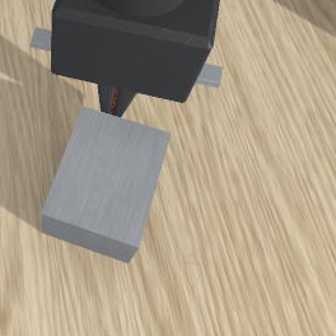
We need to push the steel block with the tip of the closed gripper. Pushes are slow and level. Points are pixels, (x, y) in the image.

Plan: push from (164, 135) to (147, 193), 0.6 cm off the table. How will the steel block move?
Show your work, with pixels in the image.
In the image, it goes mostly down.
The center of mass is at (105, 184). Projected to the push's height, it's at (102, 192).
The push's line passes right of the center of mass.
Pushing down, right of the center of mass, turns it clockwise.
Answer: It slides, and turns clockwise by about 30° (seen from above).
